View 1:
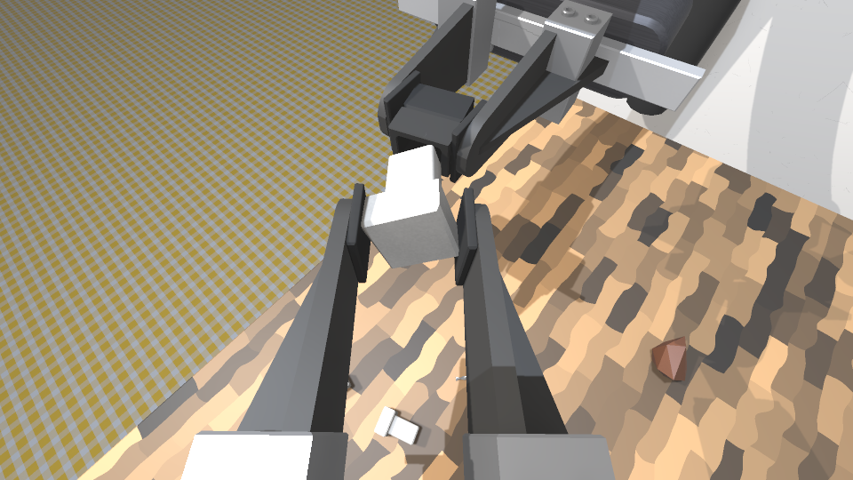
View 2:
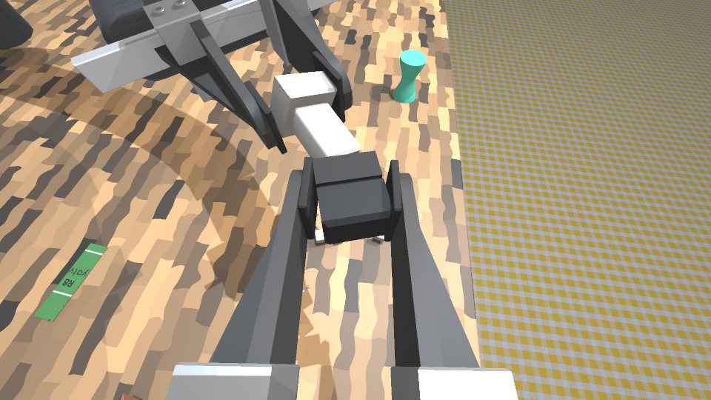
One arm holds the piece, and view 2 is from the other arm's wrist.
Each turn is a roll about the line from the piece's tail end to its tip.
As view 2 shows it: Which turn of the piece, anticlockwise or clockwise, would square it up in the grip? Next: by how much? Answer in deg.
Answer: anticlockwise, 21 degrees
